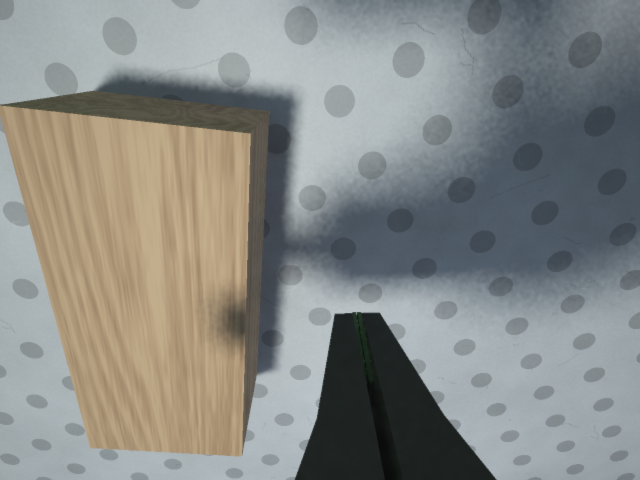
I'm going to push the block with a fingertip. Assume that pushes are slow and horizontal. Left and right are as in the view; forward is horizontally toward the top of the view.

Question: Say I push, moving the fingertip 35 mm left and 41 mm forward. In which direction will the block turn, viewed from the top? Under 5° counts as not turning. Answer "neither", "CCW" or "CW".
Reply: CCW

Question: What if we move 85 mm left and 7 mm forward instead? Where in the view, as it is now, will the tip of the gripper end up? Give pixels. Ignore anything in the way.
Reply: (53, 304)
